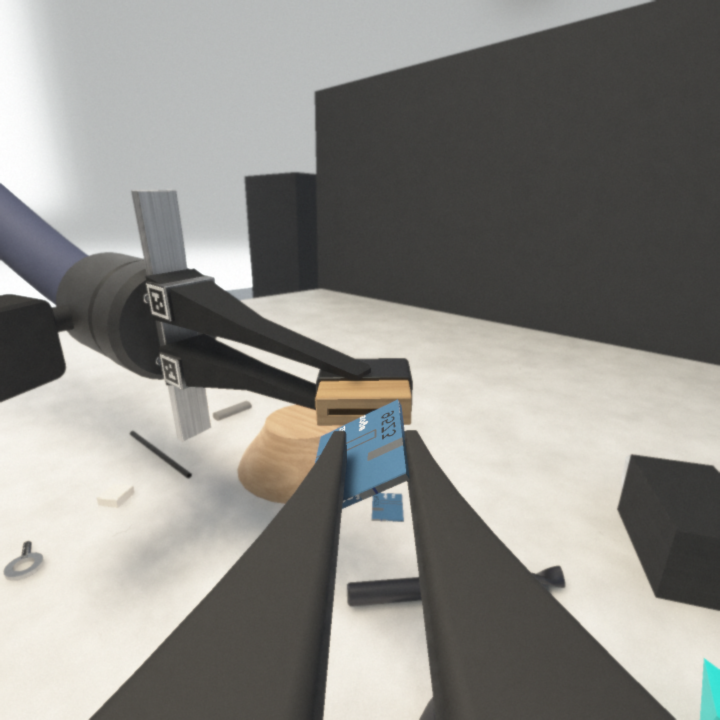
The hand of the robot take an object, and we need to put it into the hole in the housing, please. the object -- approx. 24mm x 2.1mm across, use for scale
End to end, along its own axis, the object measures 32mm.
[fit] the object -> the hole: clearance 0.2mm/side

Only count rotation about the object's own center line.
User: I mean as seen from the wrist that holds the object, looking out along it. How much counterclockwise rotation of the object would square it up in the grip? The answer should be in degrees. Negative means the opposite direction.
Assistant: -28
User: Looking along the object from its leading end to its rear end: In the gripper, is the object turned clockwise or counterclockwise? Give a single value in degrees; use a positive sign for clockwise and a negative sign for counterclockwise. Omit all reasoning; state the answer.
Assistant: +28
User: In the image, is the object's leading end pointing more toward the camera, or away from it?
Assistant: away
